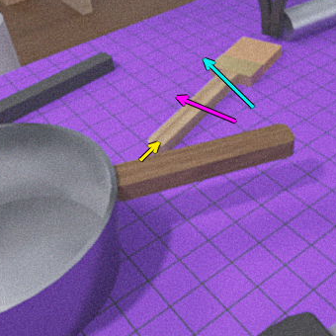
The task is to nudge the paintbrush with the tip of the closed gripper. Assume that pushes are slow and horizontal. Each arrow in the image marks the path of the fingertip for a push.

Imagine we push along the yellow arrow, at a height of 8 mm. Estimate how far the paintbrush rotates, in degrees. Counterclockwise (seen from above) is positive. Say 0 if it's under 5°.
0
